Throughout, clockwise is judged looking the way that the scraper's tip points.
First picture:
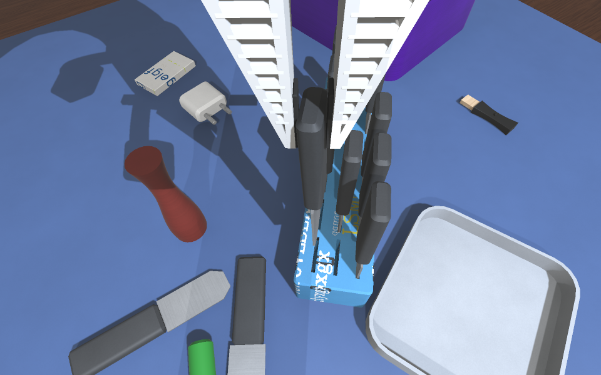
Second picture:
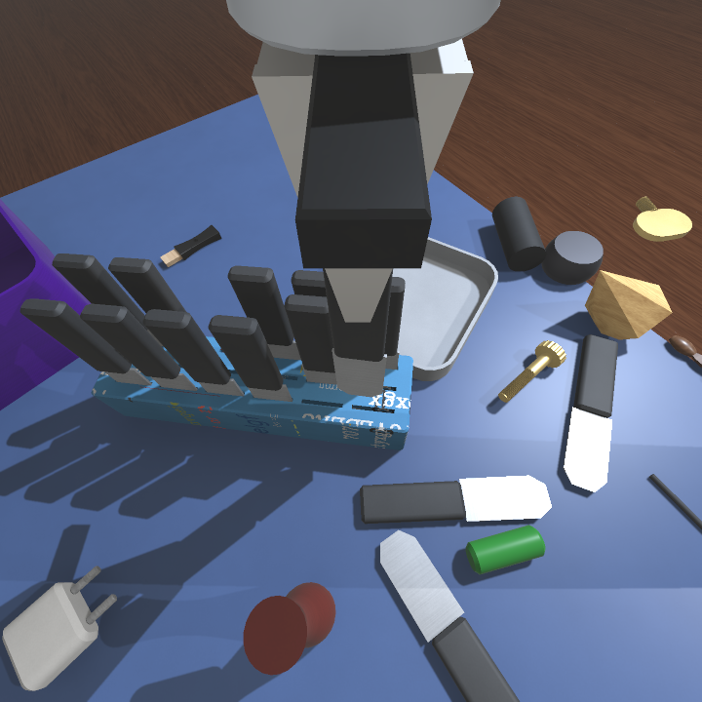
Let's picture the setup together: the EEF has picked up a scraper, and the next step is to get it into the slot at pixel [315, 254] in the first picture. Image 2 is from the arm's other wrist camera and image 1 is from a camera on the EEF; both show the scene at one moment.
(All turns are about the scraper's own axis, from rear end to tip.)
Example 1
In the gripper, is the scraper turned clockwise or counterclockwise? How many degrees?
8 degrees clockwise

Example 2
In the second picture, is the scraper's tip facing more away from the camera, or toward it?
away
